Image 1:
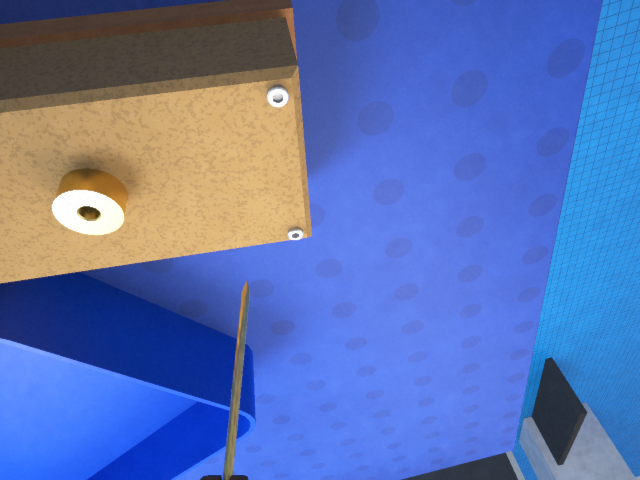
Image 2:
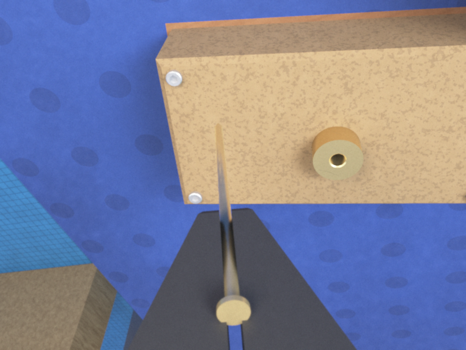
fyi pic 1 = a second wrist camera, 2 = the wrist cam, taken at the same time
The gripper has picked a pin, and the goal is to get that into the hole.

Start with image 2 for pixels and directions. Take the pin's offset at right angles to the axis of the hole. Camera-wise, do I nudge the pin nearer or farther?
farther

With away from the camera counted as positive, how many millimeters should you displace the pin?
21.1 mm

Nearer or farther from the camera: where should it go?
farther

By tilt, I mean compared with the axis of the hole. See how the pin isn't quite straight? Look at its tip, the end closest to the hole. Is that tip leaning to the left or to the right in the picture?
Left

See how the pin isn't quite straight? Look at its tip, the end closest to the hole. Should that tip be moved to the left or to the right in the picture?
Right

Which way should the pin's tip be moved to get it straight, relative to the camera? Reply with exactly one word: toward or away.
toward

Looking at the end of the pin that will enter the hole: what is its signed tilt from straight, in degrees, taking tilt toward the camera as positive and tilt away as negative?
-9°

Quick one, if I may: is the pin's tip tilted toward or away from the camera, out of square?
Away

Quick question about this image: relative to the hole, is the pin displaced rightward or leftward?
It's displaced leftward.

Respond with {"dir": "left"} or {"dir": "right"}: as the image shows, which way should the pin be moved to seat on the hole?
{"dir": "right"}

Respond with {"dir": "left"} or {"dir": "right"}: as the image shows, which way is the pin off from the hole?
{"dir": "left"}
